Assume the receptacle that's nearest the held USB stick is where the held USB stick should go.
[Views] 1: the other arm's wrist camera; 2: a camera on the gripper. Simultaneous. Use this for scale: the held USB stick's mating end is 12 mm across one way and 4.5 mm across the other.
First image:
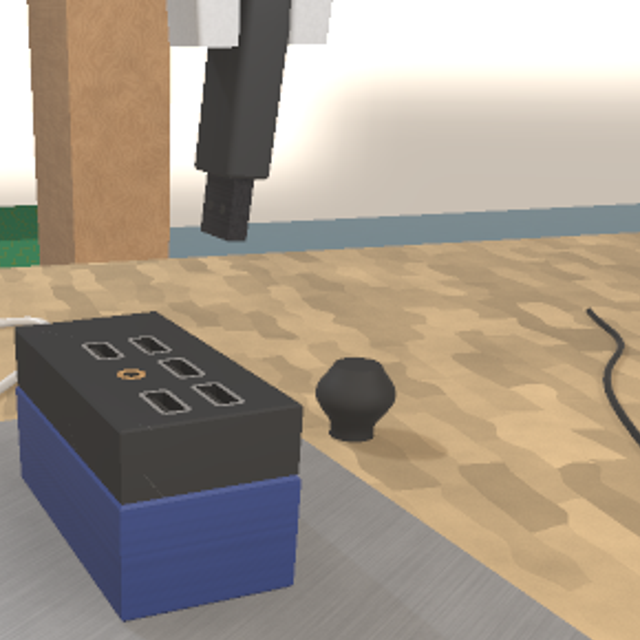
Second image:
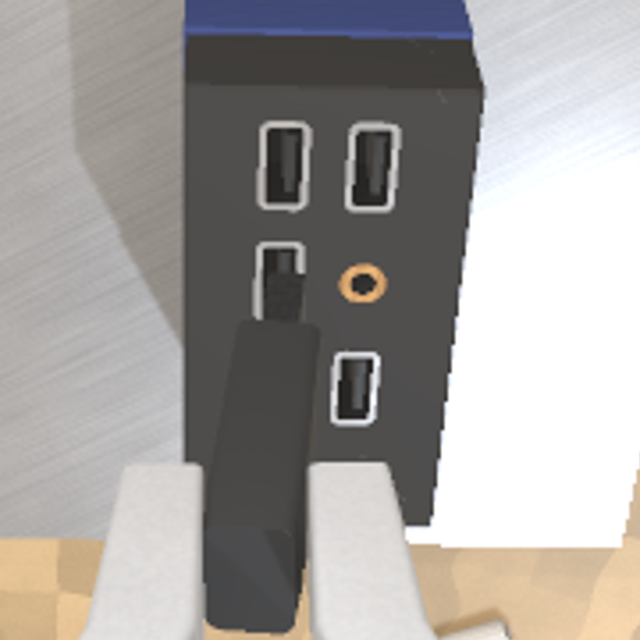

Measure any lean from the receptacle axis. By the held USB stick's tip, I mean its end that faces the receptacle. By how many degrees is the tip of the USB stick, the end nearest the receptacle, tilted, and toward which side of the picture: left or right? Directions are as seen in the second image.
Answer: 6° to the right

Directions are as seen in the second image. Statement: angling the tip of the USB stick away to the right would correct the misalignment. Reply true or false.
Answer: false

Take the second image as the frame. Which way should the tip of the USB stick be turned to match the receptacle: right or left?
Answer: Left
